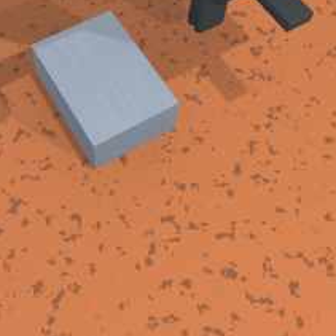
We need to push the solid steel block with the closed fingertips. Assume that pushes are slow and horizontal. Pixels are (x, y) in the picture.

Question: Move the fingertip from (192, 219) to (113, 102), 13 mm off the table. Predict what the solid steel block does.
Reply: It slides along with almost no turn.
